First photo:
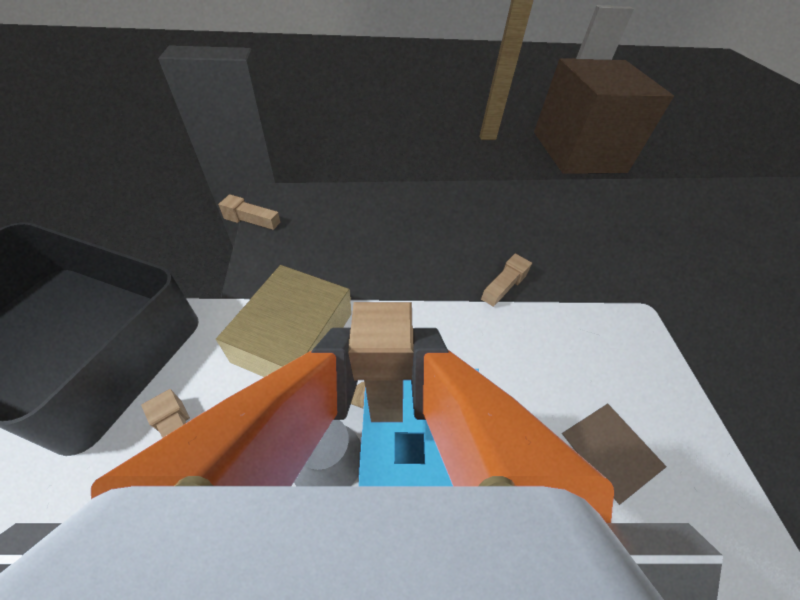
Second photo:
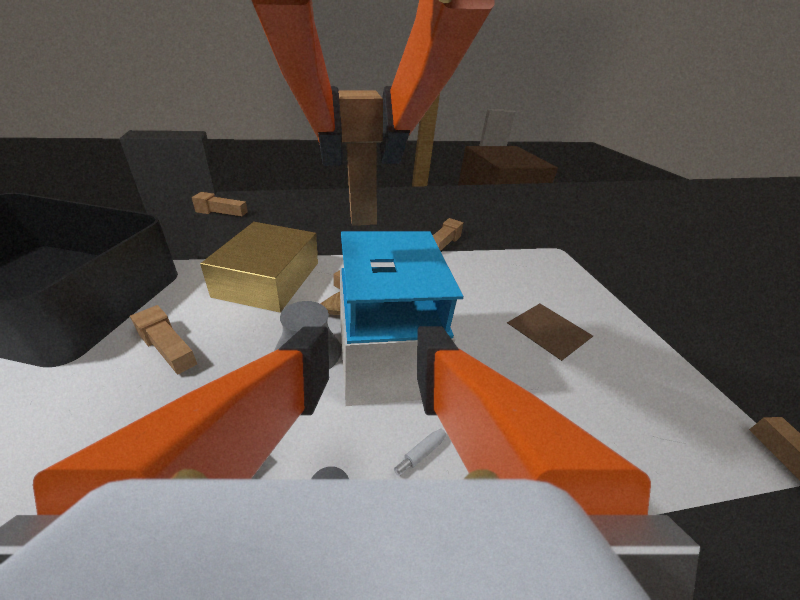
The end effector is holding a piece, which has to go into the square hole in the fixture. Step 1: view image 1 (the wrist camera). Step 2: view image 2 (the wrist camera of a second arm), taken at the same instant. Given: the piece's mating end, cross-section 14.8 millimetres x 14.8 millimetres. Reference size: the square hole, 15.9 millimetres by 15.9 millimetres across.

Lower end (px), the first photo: [387, 406]
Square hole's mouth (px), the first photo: [409, 447]
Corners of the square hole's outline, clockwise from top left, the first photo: [394, 431], [424, 432], [425, 464], [394, 463]
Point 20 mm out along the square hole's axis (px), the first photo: [413, 434]
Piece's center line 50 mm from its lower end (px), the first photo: [383, 351]
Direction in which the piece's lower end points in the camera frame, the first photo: [0.00, 0.64, 0.77]
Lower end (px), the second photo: [363, 219]
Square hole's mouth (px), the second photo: [383, 265]
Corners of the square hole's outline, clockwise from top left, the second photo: [369, 259], [393, 258], [397, 272], [372, 272]
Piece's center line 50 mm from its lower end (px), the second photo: [360, 130]
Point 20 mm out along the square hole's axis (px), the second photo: [385, 237]
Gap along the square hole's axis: 2.68 cm
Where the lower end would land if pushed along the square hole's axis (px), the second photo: [362, 257]
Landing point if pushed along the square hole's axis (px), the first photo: [385, 427]
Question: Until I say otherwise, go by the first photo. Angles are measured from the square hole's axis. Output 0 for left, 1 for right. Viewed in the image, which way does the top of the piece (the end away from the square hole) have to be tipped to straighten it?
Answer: 1
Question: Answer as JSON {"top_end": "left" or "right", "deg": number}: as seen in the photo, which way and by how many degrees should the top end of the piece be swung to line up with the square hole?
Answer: {"top_end": "right", "deg": 3.4}
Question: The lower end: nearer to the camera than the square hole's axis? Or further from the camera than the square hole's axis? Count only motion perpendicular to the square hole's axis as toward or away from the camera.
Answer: Further
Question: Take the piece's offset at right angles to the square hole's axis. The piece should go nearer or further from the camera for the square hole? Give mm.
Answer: Nearer, 8.2 mm.
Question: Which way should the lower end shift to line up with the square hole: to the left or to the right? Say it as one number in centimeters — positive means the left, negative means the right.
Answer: -1.41
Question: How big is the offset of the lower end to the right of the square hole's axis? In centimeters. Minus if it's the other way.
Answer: -1.41
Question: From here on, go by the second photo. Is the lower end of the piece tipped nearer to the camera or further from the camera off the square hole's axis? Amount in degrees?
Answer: 0.0°
